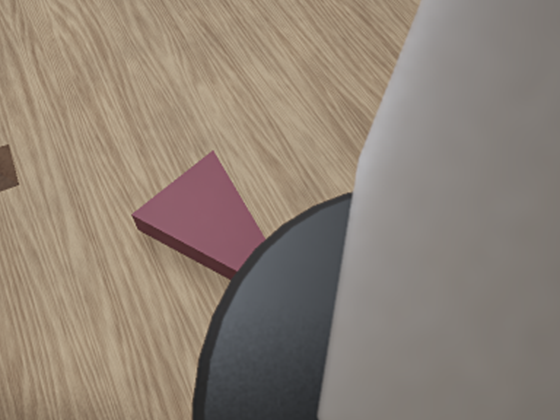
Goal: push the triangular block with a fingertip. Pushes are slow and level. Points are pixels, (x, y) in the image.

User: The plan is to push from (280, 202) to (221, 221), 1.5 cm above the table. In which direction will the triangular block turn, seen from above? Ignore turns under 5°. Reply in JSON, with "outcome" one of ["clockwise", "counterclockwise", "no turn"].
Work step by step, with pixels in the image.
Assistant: In the image, it goes mostly left.
The center of mass is at (214, 227).
The push's line passes through the center of mass.
Pushing left, through the center of mass, slides it with almost no turn.
Answer: {"outcome": "no turn"}
